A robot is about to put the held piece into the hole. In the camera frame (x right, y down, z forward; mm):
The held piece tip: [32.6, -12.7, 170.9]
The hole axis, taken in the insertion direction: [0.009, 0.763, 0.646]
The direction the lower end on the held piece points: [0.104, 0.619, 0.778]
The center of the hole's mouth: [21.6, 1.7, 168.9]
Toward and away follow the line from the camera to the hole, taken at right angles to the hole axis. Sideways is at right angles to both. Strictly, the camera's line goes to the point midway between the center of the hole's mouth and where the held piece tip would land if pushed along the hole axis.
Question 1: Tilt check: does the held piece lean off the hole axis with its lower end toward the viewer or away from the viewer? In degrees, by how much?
12° away
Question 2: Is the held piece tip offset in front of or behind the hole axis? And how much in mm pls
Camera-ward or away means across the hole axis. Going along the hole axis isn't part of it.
13 mm behind
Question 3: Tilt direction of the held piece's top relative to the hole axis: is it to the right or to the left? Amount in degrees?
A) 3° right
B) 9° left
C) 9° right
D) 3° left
D
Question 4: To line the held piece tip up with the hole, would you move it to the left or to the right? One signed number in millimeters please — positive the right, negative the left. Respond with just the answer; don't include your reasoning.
-9
